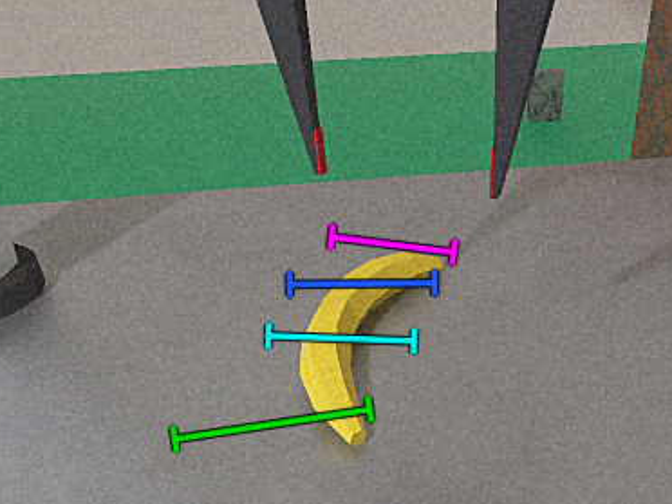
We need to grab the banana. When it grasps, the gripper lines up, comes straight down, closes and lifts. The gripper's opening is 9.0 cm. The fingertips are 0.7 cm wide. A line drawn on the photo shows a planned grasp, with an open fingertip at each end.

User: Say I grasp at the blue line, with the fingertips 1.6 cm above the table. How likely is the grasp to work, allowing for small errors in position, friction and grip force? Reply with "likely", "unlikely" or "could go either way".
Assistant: unlikely
